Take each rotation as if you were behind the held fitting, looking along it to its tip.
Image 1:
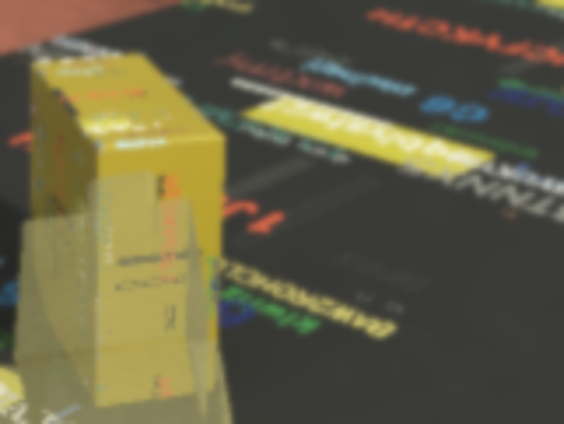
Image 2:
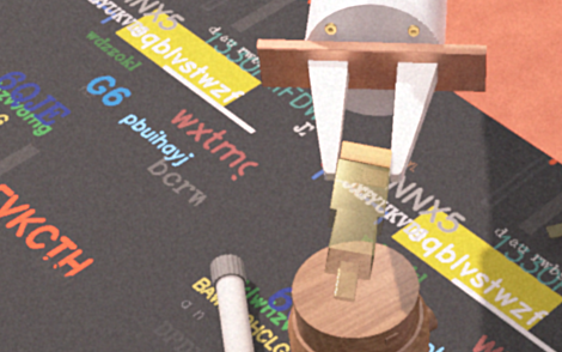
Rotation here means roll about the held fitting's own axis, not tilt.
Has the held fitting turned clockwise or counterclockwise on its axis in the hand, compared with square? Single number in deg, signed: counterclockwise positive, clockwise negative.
11
